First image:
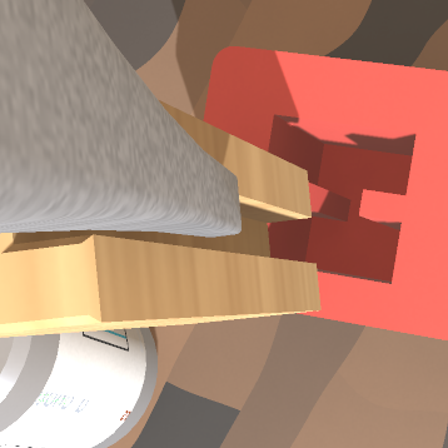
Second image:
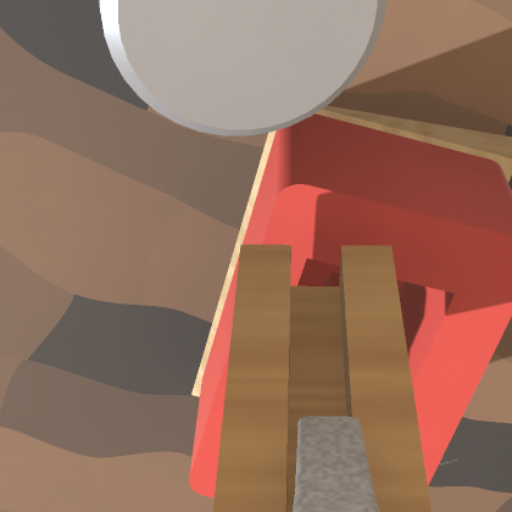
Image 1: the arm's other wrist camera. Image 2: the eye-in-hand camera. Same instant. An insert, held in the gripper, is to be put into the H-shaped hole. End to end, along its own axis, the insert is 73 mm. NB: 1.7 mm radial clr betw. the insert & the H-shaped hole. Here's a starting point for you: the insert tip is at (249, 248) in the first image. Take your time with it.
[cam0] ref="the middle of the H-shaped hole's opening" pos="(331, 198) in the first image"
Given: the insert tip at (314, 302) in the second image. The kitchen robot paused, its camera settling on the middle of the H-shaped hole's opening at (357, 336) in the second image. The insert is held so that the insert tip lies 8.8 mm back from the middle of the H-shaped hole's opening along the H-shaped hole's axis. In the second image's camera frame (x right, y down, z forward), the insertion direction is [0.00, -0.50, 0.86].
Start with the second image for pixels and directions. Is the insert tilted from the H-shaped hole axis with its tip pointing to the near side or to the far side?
near side

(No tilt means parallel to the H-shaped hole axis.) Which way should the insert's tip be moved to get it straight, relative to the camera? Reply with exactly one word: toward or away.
away

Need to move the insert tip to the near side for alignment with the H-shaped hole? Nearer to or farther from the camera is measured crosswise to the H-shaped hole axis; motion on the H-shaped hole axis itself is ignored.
no

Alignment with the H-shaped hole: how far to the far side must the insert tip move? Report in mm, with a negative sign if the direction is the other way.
15

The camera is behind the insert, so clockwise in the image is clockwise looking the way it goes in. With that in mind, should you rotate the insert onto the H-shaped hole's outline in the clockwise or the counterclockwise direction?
Rotate it in the clockwise direction.

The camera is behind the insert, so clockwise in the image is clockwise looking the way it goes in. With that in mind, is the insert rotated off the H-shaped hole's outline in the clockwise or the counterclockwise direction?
It's rotated off in the counterclockwise direction.

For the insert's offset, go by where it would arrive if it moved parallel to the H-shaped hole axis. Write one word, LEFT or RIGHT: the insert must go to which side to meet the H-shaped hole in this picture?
RIGHT

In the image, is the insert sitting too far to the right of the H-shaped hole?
No
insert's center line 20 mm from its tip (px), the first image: (202, 241)
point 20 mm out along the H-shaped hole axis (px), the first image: (294, 183)
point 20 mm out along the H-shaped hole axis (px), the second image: (365, 406)
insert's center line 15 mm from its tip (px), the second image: (315, 358)
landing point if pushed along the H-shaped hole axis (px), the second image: (313, 275)
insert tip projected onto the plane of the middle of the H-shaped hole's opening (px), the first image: (268, 251)
